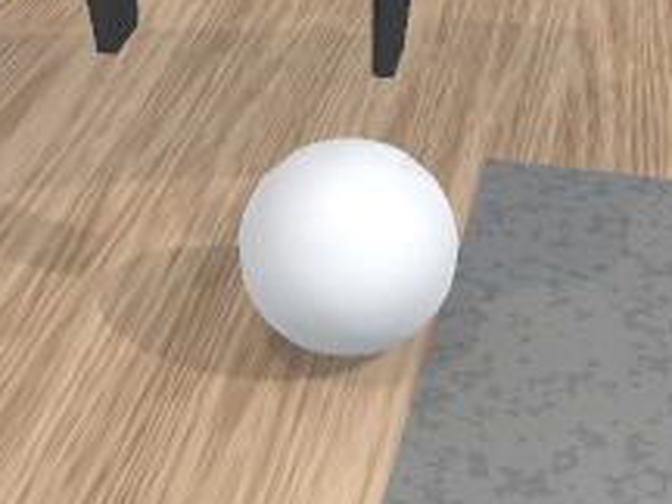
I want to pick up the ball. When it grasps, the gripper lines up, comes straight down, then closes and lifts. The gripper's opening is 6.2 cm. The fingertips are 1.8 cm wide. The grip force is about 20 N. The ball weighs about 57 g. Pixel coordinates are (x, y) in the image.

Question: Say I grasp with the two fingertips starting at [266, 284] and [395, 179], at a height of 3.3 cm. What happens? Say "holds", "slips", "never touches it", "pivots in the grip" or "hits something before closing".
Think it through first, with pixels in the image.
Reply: Way in: clear.
The fingers overlap it by 2.4 cm from their tips.
Width at the pads: 5.5 cm
Once gripped, the pads press on it about 10° from head-on.
Weight: about 57 g
Center of mass: [349, 246], 0.4 cm horizontally from the middle of where it's gripped
The pads can hold that.
Answer: holds
